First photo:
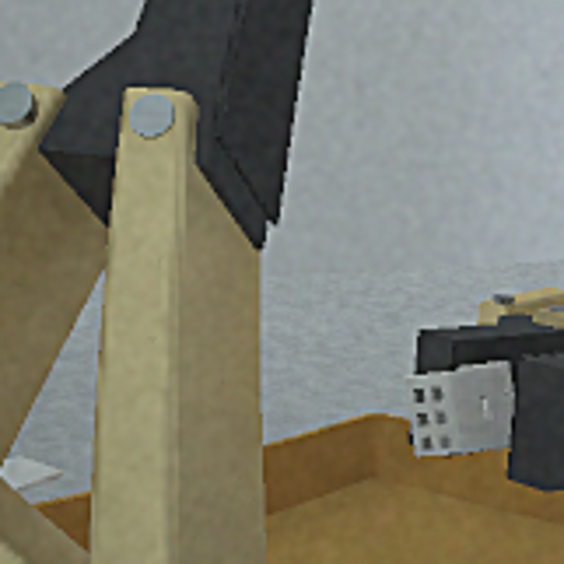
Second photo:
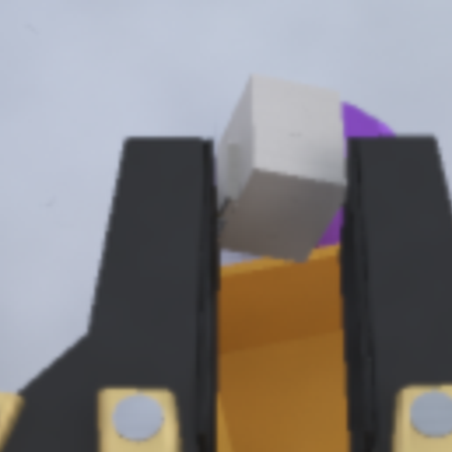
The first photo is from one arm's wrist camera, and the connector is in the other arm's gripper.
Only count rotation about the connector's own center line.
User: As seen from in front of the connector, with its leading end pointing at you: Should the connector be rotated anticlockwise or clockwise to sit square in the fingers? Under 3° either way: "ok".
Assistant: Clockwise

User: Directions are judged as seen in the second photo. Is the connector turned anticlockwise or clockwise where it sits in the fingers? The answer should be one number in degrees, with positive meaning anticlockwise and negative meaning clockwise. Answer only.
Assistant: -19

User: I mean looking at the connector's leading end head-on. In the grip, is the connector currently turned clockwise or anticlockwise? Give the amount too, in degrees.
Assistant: Anticlockwise, 19°

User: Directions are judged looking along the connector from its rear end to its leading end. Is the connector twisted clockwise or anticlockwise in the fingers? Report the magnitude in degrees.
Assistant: Clockwise, 19°
